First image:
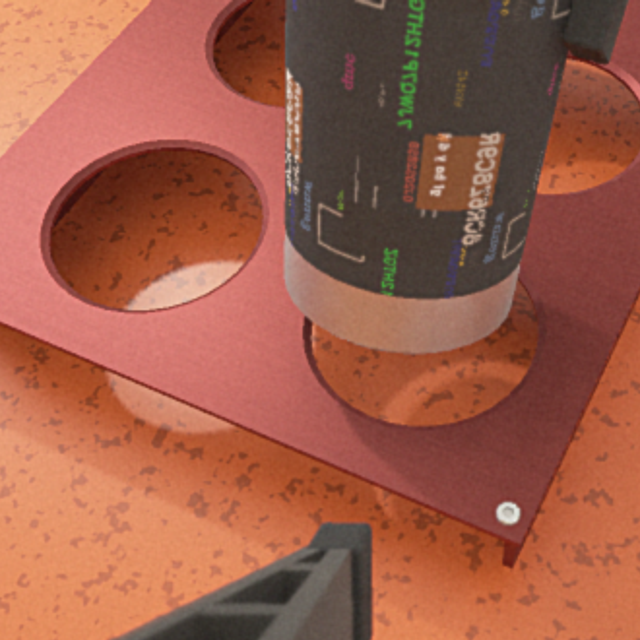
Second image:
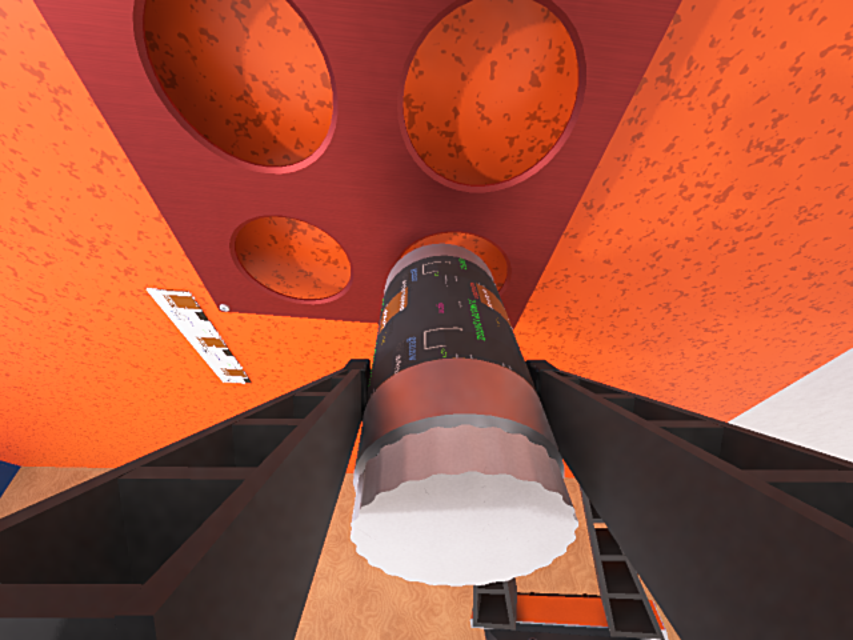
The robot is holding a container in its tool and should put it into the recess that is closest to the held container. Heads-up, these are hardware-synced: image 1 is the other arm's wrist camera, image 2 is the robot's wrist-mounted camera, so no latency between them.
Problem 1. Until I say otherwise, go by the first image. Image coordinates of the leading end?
[399, 288]

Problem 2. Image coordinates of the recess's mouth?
[424, 323]

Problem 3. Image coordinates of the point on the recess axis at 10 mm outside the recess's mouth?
[422, 300]

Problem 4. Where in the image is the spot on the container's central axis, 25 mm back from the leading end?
[409, 198]

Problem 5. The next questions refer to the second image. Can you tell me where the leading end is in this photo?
[439, 294]

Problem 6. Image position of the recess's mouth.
[451, 278]

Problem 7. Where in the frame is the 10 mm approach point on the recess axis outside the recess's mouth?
[451, 292]

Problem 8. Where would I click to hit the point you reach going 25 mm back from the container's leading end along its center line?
[441, 319]

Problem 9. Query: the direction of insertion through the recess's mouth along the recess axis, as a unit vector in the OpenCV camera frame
[0.04, -0.81, 0.58]

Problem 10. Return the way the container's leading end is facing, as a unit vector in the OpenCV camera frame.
[0.00, -0.57, 0.82]

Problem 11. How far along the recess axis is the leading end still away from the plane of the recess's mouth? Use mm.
11.9 mm

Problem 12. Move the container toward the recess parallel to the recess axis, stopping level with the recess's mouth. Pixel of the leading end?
[439, 278]

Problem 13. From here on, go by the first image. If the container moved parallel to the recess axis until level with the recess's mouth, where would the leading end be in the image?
[402, 316]

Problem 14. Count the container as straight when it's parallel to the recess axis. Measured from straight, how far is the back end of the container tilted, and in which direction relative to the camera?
17.3°, away from the camera

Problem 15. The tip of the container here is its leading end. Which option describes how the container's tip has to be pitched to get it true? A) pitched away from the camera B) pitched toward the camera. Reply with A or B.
A

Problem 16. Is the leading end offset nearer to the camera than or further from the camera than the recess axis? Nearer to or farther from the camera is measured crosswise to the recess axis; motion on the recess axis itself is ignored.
Further

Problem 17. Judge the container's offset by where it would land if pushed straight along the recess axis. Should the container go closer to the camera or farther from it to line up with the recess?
Closer

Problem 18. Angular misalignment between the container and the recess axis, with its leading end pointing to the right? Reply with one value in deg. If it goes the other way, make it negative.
-10.4

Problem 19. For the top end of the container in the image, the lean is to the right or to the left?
right

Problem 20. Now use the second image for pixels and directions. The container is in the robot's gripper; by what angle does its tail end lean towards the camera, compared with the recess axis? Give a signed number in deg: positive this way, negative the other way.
19.8

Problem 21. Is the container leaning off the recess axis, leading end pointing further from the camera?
Yes
